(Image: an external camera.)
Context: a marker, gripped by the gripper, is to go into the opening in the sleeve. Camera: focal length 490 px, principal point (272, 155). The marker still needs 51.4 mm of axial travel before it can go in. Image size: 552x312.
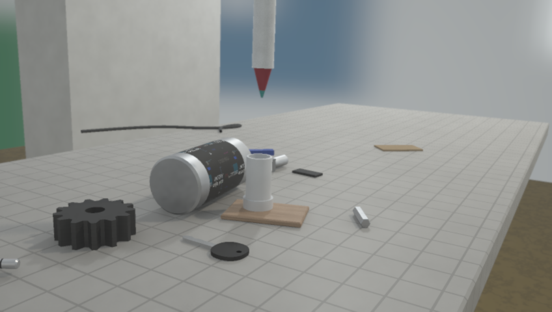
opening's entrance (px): (259, 156)

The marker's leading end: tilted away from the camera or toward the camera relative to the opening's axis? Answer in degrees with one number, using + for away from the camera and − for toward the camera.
0
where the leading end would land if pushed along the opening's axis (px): (260, 157)
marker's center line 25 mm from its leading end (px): (262, 67)

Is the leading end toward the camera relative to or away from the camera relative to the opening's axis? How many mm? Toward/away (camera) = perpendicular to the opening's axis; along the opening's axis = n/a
Hard to tell from this view: somewhere between 11 mm toward and 7 mm away. I'd look again from closer, or from another side.
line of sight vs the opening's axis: 78°
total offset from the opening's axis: 3 mm
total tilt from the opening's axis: 0°
